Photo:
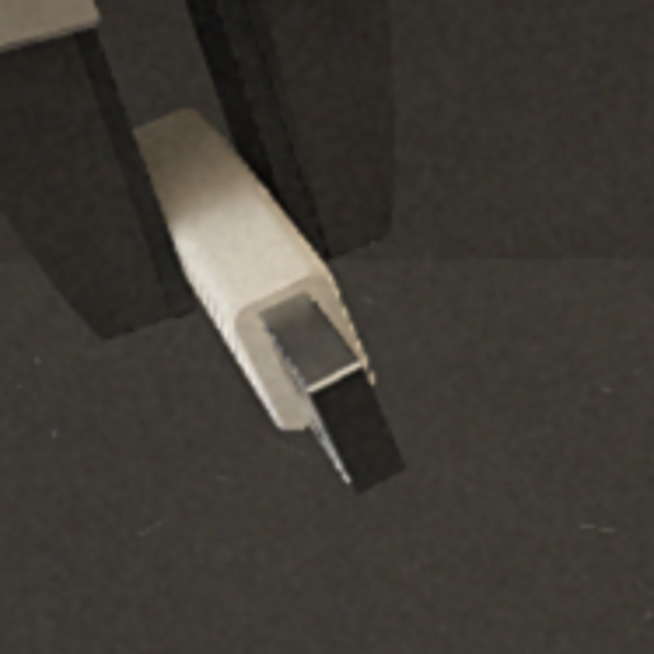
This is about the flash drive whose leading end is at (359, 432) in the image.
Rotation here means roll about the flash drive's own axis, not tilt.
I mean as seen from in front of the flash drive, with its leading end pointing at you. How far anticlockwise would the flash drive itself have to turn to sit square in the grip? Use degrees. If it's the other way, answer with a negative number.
-7.2

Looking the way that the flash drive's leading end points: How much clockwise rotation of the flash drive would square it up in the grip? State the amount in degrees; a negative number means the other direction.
-7.2

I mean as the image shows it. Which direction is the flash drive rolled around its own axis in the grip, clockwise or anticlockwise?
anticlockwise
